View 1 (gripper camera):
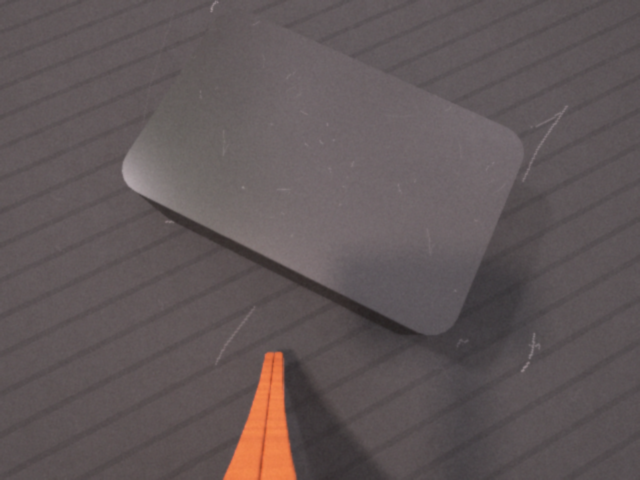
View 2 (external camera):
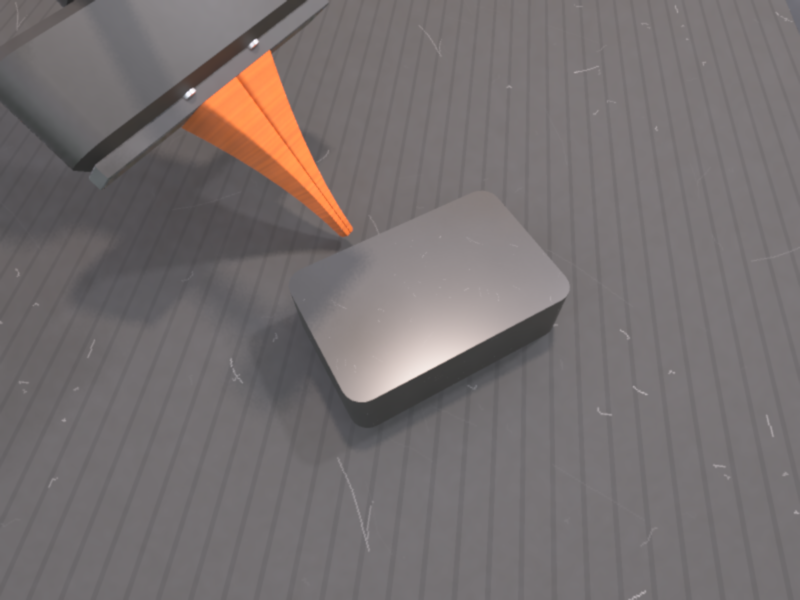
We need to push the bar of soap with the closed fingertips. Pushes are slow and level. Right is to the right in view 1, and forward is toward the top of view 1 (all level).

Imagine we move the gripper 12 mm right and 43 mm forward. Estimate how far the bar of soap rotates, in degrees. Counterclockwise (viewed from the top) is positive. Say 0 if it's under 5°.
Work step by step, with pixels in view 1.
The push goes from (275, 357) to (318, 210).
In view 1, it goes mostly up.
The center of mass is at (324, 177). Projected to the push's height, it's at (323, 185).
The push's line passes through the center of mass.
Pushing up, through the center of mass, slides it with almost no turn.
Answer: 0
